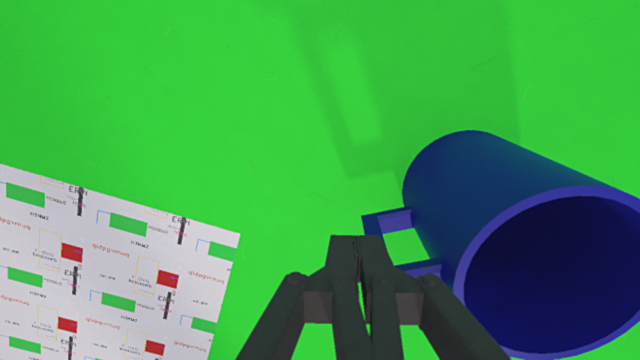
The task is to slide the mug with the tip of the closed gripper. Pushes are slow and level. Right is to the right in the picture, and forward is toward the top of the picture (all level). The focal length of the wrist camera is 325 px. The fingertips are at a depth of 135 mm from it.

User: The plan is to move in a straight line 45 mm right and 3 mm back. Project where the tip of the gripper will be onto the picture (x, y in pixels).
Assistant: (463, 255)

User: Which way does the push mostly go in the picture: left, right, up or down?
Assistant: right

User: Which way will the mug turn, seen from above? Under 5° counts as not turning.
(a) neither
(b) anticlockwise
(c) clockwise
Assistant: a

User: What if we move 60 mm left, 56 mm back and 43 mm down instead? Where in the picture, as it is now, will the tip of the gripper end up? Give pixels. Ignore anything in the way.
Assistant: (246, 289)

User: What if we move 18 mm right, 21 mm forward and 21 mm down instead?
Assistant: (392, 183)

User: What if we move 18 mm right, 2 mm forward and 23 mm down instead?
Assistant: (388, 219)

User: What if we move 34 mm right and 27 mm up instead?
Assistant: (462, 292)

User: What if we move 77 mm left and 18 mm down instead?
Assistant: (188, 225)

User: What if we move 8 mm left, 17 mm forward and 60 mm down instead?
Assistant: (335, 166)

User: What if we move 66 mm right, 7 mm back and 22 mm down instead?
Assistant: (488, 238)

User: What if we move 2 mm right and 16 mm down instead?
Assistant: (356, 230)
